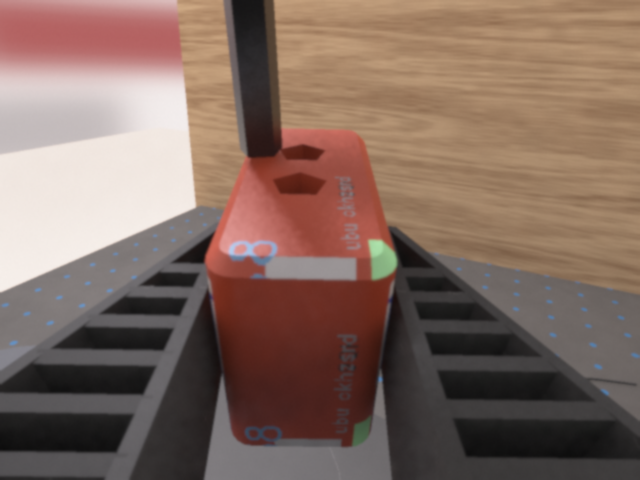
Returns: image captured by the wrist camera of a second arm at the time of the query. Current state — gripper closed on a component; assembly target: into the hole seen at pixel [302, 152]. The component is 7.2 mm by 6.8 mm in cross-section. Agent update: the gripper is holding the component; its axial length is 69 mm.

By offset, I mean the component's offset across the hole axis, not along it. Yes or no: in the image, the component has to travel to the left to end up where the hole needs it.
No

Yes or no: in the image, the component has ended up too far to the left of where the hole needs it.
Yes

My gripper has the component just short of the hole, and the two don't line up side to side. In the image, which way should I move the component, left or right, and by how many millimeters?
Right, 7 mm

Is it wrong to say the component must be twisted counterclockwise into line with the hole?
Yes

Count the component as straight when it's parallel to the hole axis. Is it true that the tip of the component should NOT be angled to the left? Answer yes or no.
no

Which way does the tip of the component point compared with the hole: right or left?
Right

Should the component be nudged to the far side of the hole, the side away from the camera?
Yes

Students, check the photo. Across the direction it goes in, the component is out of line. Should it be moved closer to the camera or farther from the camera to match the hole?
Farther

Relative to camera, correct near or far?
Far
